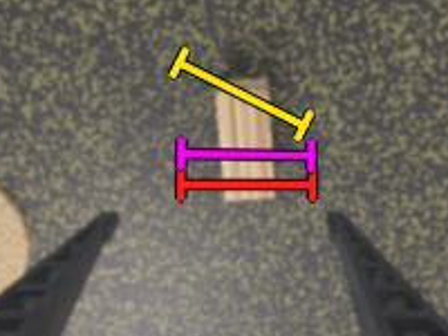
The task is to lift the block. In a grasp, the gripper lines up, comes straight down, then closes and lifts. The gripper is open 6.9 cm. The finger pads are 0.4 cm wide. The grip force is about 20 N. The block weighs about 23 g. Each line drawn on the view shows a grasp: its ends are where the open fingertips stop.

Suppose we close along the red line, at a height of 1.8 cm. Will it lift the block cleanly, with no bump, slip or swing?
Yes.
